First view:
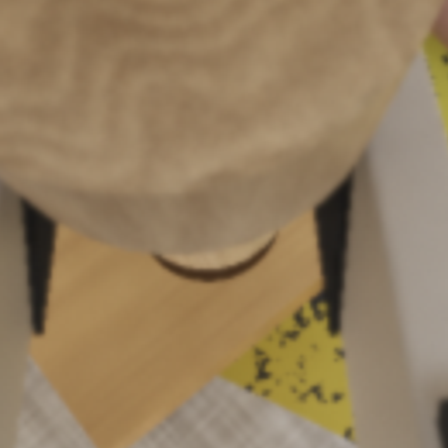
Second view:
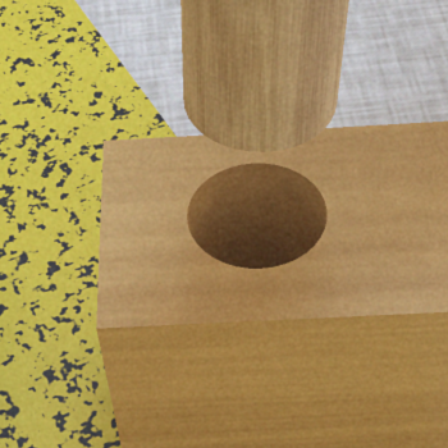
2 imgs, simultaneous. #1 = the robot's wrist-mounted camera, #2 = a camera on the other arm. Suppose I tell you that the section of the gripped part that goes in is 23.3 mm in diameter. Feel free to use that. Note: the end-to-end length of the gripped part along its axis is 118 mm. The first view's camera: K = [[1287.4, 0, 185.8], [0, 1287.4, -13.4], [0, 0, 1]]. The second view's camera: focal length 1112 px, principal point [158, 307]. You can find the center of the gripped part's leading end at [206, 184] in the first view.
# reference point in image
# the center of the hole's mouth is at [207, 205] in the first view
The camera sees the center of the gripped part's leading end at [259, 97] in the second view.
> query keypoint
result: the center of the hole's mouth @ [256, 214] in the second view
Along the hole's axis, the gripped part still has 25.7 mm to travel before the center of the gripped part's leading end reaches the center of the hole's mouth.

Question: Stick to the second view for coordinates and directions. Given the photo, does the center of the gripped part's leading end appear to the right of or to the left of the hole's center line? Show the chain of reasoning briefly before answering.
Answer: Leading end at [259, 97], hole at [256, 214]
Gap along the axis ≈ 25.7 mm
Pushed straight in, it lands at [260, 210]
Its miss has a component of 4.0 px to the right
Scale that way ≈ 5.89 px/mm
Offset = 4.0 / 5.89 = 0.7 mm
Final answer: right
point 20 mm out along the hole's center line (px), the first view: [207, 183]
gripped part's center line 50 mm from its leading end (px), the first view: [192, 115]
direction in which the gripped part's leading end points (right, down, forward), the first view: [0.04, 0.29, 0.96]
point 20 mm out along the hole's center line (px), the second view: [255, 129]
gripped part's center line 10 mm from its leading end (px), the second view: [262, 45]
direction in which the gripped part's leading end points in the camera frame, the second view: [0.04, 0.61, 0.79]
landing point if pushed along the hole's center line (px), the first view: [207, 212]
